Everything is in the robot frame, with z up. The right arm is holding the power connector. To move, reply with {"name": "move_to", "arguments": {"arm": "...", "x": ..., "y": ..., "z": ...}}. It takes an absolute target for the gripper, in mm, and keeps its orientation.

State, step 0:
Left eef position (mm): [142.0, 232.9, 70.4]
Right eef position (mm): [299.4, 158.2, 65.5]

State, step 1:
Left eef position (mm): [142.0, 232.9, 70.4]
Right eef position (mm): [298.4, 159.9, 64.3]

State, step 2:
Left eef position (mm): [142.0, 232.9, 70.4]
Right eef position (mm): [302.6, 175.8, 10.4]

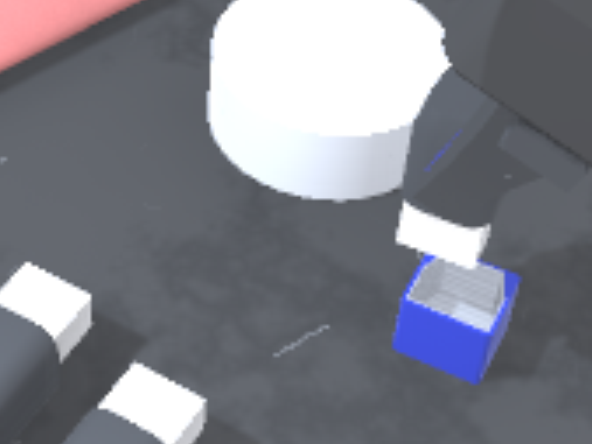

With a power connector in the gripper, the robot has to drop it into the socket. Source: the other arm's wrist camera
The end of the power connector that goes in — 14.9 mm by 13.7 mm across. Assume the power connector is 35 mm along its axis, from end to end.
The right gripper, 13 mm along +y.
{"name": "move_to", "arguments": {"arm": "right", "x": 302.6, "y": 188.8, "z": 10.4}}
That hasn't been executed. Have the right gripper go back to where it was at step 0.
{"name": "move_to", "arguments": {"arm": "right", "x": 299.4, "y": 158.2, "z": 65.5}}
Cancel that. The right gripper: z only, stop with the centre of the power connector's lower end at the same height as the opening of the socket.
{"name": "move_to", "arguments": {"arm": "right", "x": 302.6, "y": 175.8, "z": 0.0}}
